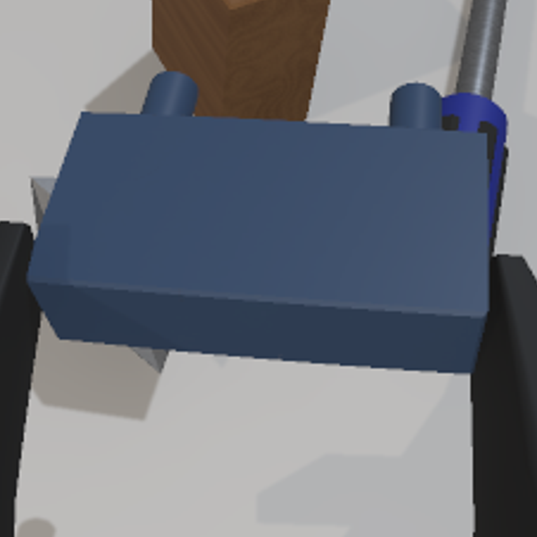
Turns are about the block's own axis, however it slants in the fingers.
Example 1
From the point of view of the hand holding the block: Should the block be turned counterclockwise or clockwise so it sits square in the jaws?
Clockwise

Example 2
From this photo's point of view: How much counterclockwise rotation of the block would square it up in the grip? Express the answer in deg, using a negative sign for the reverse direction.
-7
